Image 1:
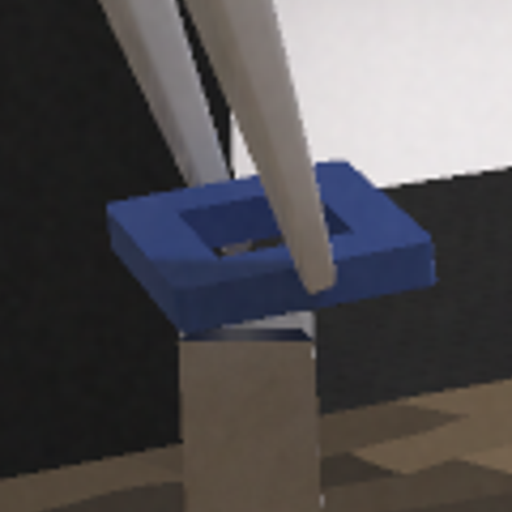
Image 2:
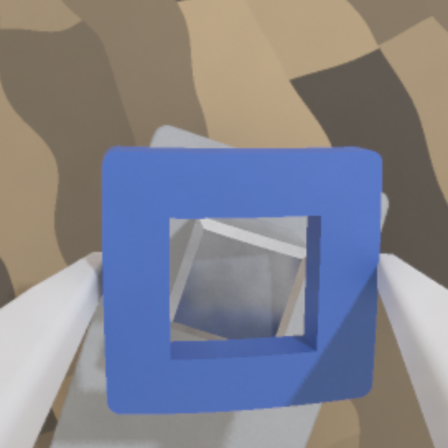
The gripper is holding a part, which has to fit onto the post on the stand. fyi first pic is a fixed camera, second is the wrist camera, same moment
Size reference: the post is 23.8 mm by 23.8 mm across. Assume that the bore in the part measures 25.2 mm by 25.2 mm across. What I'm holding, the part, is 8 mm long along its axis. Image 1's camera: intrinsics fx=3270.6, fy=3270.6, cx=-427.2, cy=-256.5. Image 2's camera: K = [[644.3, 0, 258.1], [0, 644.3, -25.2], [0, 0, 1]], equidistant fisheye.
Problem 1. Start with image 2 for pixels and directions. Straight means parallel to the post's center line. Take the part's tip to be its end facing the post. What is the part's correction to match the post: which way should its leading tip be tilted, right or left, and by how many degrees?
Right, 9 degrees
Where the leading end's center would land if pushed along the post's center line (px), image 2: (236, 268)
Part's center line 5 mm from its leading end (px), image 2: (242, 284)
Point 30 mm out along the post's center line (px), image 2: (240, 329)
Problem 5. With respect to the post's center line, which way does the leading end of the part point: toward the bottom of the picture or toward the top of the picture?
Up
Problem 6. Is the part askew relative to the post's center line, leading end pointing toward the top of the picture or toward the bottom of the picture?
Up
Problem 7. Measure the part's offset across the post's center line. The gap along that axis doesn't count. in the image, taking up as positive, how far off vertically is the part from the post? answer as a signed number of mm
+5 mm
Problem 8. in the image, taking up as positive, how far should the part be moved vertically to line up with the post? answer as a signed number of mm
-5 mm
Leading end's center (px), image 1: (268, 264)
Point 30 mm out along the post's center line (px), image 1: (239, 152)
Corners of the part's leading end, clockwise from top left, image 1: (109, 246), (349, 199), (440, 285), (181, 335)
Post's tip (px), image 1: (246, 316)
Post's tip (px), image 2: (237, 291)
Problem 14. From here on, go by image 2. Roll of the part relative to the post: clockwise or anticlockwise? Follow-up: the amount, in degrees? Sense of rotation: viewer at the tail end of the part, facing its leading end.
Anticlockwise, 18°
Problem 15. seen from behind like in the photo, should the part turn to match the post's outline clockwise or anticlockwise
clockwise
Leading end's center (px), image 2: (237, 275)
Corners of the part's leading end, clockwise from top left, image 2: (103, 145), (364, 146), (355, 378), (107, 392)
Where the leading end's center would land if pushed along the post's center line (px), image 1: (271, 314)
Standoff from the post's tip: 0.009 m
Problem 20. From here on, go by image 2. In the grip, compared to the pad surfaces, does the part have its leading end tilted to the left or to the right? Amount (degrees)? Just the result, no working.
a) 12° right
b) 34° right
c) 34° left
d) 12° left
d
